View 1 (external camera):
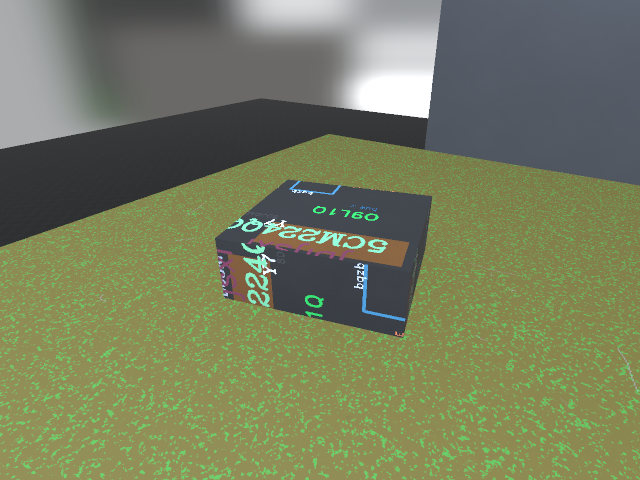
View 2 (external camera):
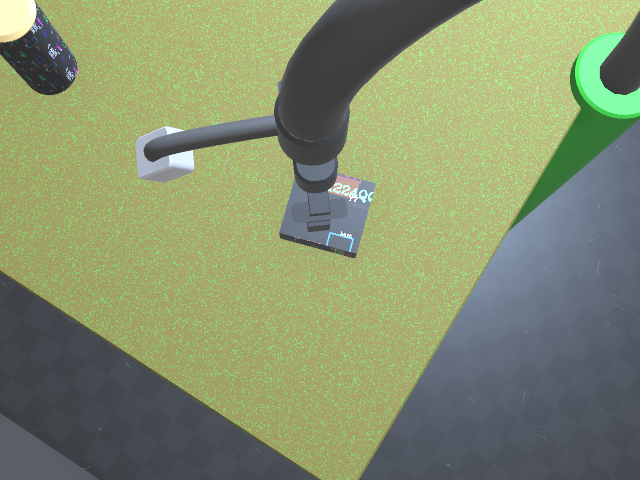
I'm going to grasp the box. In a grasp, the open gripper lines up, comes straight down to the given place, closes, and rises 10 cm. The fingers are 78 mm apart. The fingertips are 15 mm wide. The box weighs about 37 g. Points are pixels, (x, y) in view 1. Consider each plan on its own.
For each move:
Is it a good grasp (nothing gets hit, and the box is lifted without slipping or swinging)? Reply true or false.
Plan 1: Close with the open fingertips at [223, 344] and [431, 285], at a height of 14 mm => false
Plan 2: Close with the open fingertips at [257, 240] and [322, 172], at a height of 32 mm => false
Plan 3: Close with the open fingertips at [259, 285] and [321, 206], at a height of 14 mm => true
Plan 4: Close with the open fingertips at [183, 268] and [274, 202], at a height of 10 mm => false
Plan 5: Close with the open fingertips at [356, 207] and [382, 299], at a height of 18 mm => false
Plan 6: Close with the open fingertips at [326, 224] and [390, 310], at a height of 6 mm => false
